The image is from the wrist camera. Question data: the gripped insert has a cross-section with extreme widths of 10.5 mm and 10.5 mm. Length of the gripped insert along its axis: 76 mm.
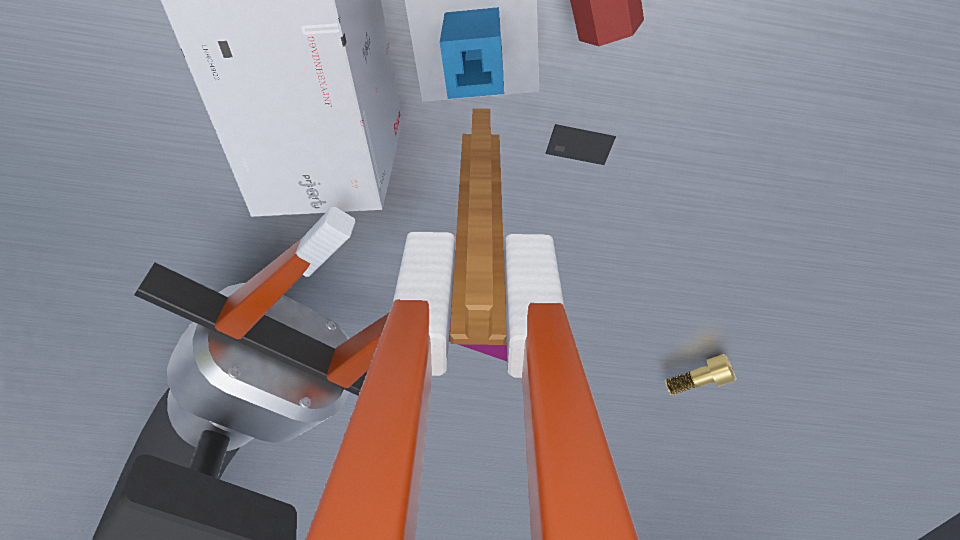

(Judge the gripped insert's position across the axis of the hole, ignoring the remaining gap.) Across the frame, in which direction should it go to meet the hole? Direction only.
left
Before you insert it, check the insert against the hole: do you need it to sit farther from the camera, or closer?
Farther
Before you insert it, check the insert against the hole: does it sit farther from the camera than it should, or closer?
Closer
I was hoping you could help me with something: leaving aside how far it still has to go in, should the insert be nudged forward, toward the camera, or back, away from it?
back
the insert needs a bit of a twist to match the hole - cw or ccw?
ccw
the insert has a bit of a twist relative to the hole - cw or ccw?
cw
